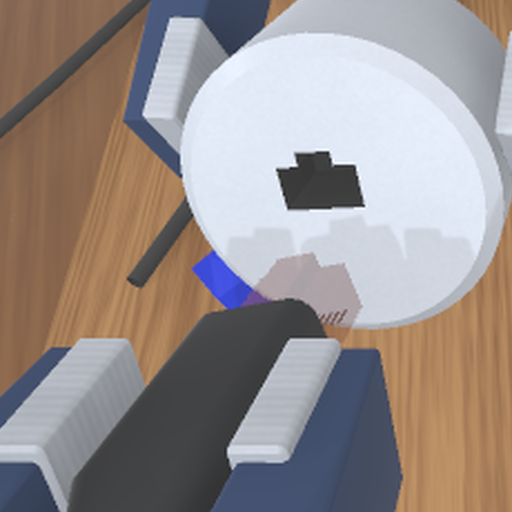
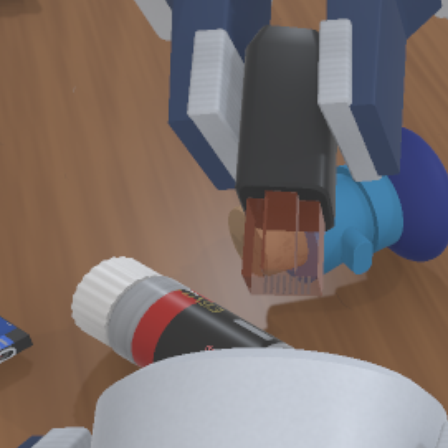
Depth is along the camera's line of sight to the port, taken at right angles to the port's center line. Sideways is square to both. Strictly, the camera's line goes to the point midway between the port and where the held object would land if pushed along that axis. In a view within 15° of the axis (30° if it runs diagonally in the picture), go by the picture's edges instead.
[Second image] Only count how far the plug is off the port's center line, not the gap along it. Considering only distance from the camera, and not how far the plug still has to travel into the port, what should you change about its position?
Move it closer to the camera
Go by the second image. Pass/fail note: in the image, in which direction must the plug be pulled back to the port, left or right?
Right
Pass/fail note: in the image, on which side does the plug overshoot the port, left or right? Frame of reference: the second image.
Left
